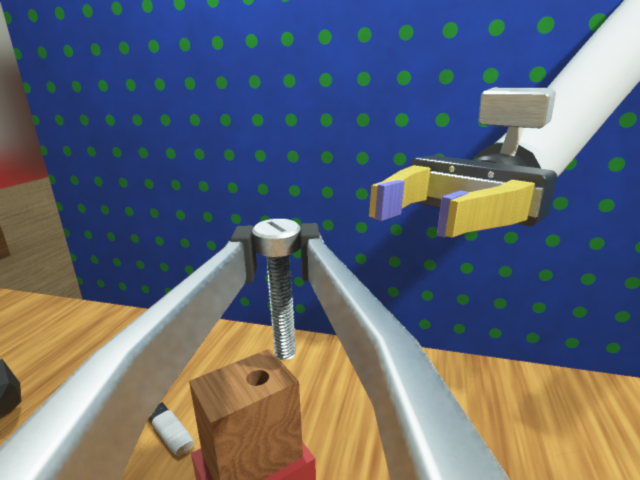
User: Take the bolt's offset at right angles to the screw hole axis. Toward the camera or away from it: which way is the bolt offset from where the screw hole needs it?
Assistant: Away
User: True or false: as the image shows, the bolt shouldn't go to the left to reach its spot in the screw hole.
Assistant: False
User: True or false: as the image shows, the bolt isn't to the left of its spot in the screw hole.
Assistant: True
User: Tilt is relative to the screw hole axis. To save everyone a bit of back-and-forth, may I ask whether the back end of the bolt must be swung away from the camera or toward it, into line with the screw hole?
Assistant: Away
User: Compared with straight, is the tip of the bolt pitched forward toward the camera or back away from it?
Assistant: The tip is pitched back away from the camera.
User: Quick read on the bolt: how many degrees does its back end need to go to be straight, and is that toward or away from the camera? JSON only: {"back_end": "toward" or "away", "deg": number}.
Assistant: {"back_end": "away", "deg": 2}
